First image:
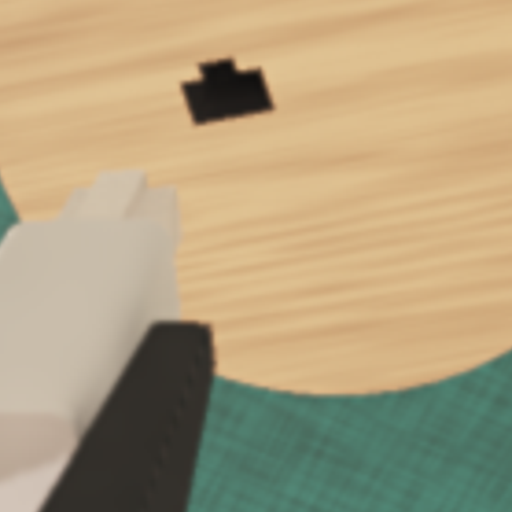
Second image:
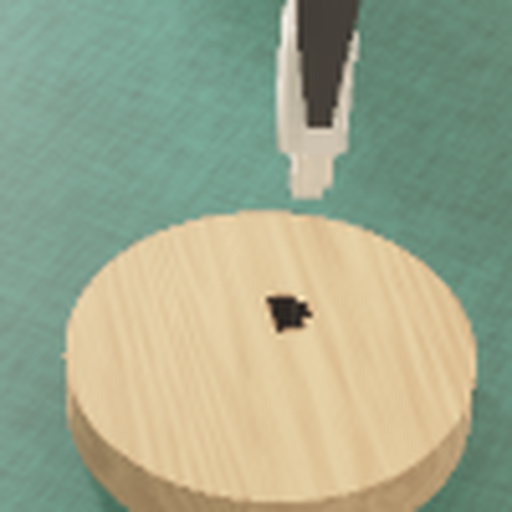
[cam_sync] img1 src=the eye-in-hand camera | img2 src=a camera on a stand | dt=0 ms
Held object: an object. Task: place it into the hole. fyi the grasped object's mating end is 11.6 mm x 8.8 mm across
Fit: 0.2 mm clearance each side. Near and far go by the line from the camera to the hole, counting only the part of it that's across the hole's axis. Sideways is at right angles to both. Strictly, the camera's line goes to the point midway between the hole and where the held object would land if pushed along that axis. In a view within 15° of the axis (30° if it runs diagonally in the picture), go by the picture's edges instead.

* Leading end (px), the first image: (129, 212)
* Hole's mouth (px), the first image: (227, 96)
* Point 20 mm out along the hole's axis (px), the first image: (192, 163)
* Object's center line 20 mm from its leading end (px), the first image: (83, 302)
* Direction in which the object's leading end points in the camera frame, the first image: [-0.04, -0.39, 0.92]
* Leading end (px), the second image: (305, 180)
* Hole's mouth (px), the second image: (285, 312)
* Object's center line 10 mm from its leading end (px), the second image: (308, 146)
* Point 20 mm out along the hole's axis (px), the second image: (289, 248)
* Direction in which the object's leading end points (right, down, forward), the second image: [-0.04, 0.69, 0.72]
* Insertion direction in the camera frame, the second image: [-0.02, 0.72, 0.69]
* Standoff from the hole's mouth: 37.7 mm
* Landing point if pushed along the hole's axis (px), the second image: (298, 304)
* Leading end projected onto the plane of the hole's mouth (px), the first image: (205, 77)
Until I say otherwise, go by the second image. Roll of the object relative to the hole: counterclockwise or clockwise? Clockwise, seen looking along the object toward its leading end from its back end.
Clockwise
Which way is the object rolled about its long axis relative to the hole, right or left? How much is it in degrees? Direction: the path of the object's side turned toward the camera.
12 degrees left
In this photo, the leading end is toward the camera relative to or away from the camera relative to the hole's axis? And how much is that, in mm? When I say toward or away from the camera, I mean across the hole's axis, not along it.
2.9 mm away
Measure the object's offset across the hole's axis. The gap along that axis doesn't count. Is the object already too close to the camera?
No
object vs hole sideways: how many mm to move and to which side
2.7 mm, left
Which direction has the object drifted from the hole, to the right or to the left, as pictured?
It has drifted to the right.
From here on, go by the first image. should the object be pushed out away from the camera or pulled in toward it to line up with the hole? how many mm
pushed out away from the camera, 1.1 mm
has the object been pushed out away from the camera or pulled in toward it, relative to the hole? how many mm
pulled in toward the camera, 1.1 mm
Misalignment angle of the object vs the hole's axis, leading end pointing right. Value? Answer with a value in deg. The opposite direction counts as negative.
-1
